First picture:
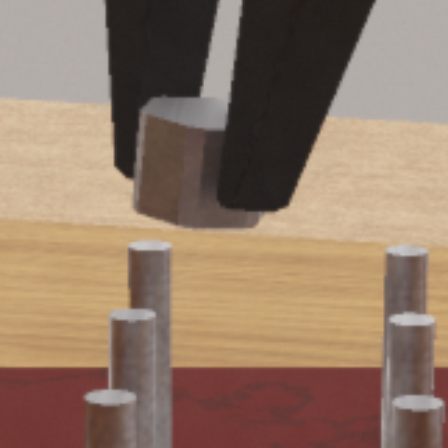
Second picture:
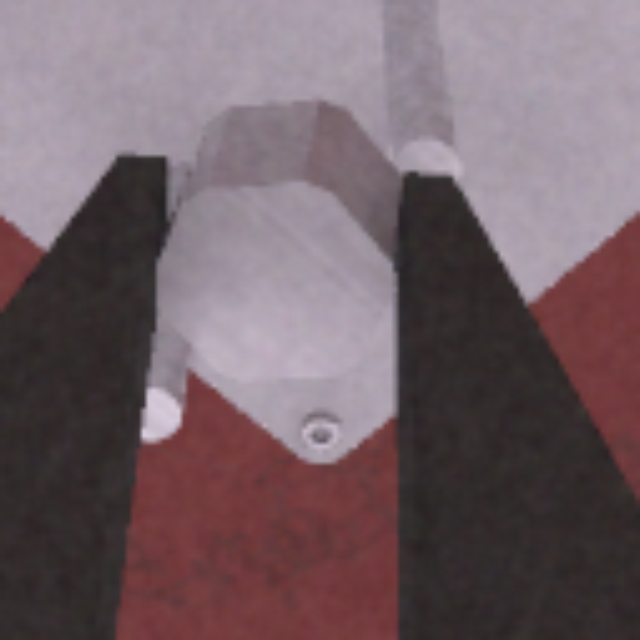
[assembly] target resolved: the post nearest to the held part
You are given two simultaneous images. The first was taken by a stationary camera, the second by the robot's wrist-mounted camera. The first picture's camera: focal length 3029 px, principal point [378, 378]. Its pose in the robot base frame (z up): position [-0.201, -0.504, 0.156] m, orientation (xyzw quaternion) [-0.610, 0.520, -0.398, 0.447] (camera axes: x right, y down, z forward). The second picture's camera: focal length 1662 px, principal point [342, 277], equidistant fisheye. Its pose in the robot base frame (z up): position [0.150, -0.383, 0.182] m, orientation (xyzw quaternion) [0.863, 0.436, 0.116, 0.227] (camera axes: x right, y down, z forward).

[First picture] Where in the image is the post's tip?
[150, 245]

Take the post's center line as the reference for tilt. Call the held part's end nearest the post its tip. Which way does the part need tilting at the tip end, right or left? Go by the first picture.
Right

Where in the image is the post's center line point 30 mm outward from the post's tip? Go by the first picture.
[150, 34]

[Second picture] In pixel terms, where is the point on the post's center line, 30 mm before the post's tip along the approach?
[445, 354]

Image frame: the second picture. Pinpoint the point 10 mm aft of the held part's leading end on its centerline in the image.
[278, 258]

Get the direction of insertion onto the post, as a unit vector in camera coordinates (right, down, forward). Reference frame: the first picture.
[-0.02, 0.96, 0.28]

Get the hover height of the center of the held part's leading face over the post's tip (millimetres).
7.1

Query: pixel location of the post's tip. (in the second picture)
[425, 170]

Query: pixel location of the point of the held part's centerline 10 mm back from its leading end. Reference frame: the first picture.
[205, 141]

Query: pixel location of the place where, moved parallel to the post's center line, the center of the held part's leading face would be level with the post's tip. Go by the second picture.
[293, 158]

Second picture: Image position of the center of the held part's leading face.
[291, 195]

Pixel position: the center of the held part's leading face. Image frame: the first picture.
[198, 211]

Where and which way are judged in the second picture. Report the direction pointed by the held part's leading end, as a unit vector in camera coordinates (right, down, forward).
[0.08, -0.53, 0.84]

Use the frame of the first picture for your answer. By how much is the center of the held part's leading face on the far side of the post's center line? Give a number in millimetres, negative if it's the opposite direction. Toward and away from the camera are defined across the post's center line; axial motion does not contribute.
-9.4

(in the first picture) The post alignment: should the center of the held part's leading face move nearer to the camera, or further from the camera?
further

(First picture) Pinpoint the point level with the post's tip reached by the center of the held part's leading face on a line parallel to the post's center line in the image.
[198, 262]

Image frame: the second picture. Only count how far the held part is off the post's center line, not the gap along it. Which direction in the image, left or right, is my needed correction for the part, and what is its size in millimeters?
Right, 11.4 mm
